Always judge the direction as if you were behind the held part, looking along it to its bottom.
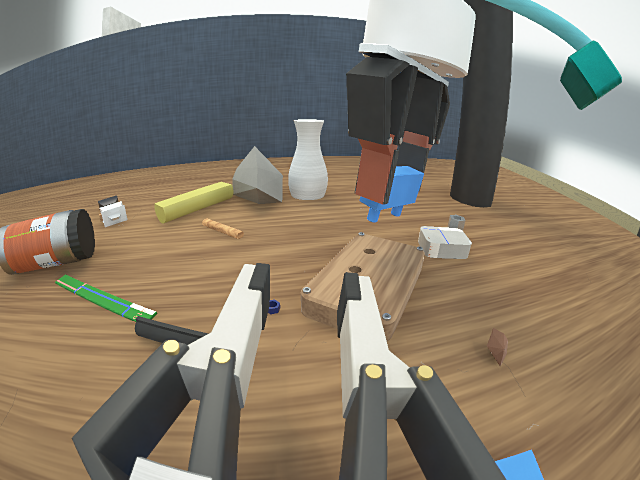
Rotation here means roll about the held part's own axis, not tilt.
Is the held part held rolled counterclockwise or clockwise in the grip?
Clockwise

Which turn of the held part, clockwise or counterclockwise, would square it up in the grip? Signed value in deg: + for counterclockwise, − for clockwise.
+10
